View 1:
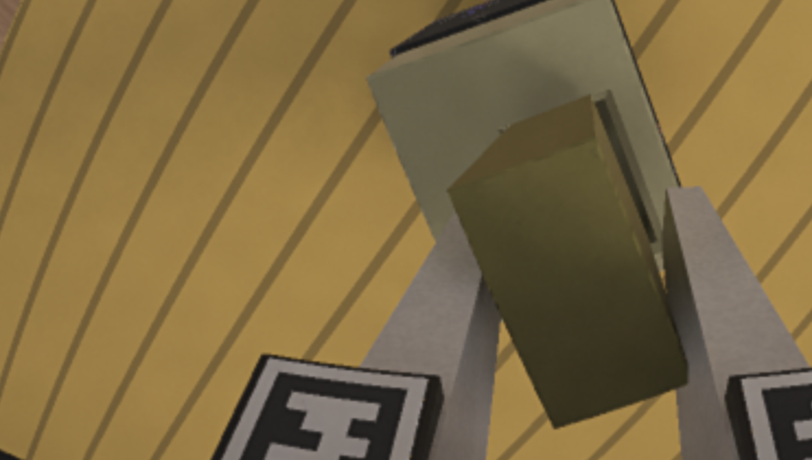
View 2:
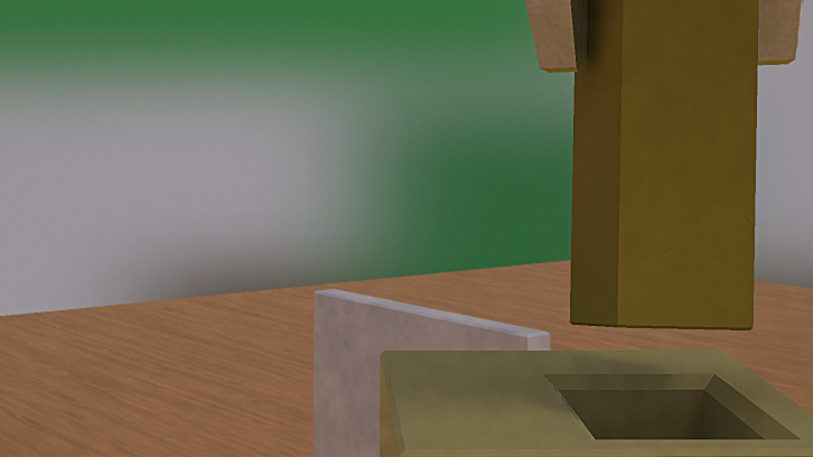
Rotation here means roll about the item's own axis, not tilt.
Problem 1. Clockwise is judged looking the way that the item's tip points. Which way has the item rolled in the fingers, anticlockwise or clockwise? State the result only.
Anticlockwise

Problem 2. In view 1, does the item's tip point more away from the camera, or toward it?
Away

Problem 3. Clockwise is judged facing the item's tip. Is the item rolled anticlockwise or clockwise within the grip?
Clockwise
